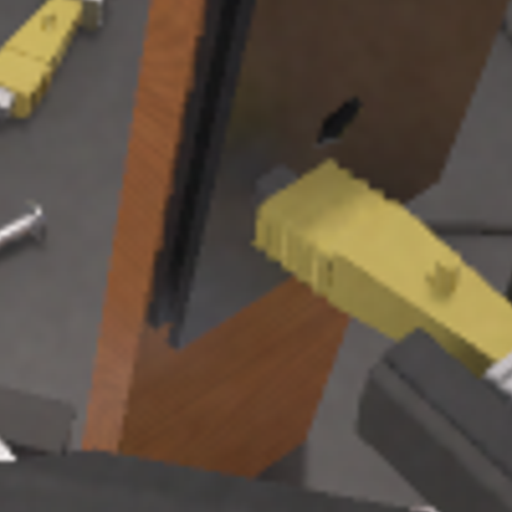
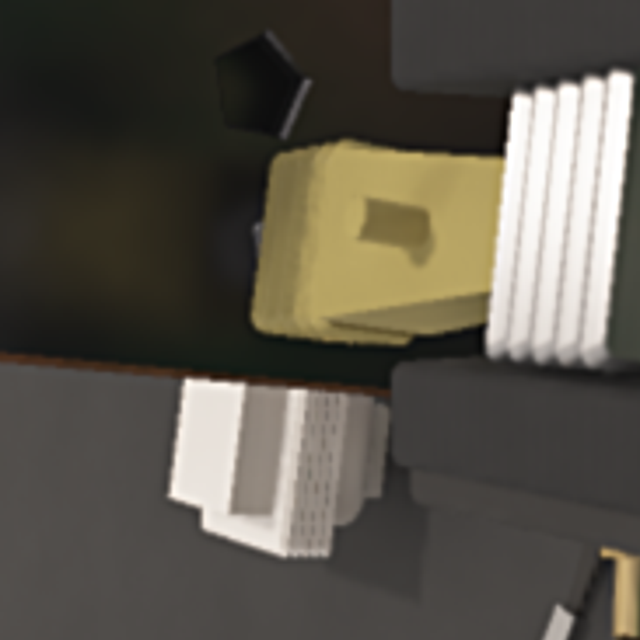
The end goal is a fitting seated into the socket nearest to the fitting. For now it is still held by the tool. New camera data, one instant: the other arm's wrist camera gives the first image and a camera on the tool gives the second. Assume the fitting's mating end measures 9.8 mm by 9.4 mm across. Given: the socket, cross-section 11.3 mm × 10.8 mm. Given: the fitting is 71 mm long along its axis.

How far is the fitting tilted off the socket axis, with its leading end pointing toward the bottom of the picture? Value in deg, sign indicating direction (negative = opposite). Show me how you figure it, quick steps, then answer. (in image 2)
Leading end at (286, 248)
50 mm back along its center line: (533, 232)
If it were straight, that would be at (592, 255)
The difference has a component of 28.3 px toward the top of the picture
At about 11.69 px/mm, that's 28.3 / 11.69 = 2.4 mm
Its rear end leans asin(2.4 / 50) = 3° that way, so its leading end points toward the bottom of the picture
Final answer: +3

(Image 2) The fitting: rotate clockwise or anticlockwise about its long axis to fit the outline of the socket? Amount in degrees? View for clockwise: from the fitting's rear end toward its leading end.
anticlockwise, 1°

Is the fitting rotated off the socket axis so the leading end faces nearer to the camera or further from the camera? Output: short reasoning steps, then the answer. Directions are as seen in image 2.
Leading end at (286, 248)
50 mm back along its center line: (533, 232)
If it were straight, that would be at (592, 255)
The difference has a component of 53.8 px nearer to the camera
At about 8.86 px/mm, that's 53.8 / 8.86 = 6.1 mm
Its rear end leans asin(6.1 / 50) = 7° that way, so its leading end points further from the camera
Final answer: further

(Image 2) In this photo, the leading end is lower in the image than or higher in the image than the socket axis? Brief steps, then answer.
Leading end at (286, 248), socket at (261, 86)
Gap along the axis ≈ 0.7 mm
Pushed straight in, it lands at (283, 248)
Its miss has a component of 163.0 px toward the bottom of the picture
Scale that way ≈ 8.95 px/mm
Offset = 163.0 / 8.95 = 18.2 mm
Final answer: lower

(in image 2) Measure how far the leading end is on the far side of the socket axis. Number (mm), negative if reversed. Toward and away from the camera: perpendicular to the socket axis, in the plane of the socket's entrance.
+1.5

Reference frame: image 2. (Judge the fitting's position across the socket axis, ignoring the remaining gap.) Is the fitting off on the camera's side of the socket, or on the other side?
the other side
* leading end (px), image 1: (268, 185)
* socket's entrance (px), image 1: (339, 122)
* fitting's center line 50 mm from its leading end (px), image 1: (490, 344)
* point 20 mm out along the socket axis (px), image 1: (420, 189)
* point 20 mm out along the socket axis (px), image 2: (363, 72)
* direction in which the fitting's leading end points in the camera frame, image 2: [-0.50, 0.04, 0.86]
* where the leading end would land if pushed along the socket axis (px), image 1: (265, 182)
